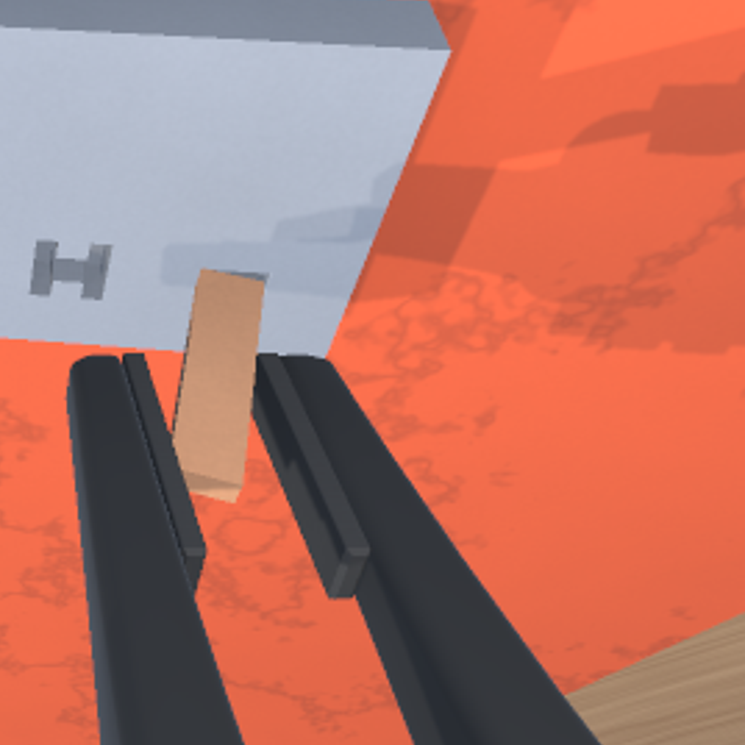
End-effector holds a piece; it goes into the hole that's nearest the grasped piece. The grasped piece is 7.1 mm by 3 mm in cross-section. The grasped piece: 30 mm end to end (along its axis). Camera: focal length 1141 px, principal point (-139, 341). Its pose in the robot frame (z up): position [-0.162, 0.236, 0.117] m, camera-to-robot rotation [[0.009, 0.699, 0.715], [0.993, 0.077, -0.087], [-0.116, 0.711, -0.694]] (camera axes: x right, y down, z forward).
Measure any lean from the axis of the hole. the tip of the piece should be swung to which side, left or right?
left
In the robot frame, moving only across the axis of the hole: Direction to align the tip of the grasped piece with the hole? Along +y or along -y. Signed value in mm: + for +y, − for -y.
2.6
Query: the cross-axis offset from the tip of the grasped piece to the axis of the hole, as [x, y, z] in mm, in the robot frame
[5.6, 2.6, 0.0]
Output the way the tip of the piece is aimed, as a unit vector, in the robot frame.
[-0.01, 0.19, -0.98]
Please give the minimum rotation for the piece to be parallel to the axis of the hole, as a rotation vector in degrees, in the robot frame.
[-11, 0, 0]
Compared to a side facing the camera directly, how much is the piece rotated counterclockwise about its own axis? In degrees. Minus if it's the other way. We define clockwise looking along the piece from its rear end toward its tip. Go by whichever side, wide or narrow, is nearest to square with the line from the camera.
-9
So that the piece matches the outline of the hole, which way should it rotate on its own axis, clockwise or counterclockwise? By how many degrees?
Counterclockwise, 2 degrees
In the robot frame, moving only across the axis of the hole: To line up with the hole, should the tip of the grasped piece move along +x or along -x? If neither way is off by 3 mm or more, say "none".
+x
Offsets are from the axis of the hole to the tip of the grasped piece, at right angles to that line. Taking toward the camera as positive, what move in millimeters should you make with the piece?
-6.1 mm
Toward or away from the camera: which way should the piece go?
Away from the camera
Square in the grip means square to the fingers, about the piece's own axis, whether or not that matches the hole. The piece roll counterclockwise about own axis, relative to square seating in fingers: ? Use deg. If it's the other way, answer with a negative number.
-2
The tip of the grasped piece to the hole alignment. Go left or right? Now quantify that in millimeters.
Right, 0.7 mm
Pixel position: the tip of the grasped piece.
(229, 284)
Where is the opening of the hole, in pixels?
(235, 282)
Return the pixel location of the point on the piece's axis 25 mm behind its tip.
(206, 447)
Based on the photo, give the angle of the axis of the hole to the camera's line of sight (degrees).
43 degrees
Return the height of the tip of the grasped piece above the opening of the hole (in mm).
6.7 mm
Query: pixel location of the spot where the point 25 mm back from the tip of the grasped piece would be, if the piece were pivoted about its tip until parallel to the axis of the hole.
(256, 454)
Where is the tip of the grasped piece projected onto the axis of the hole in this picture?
(242, 320)
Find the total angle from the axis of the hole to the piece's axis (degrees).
11 degrees
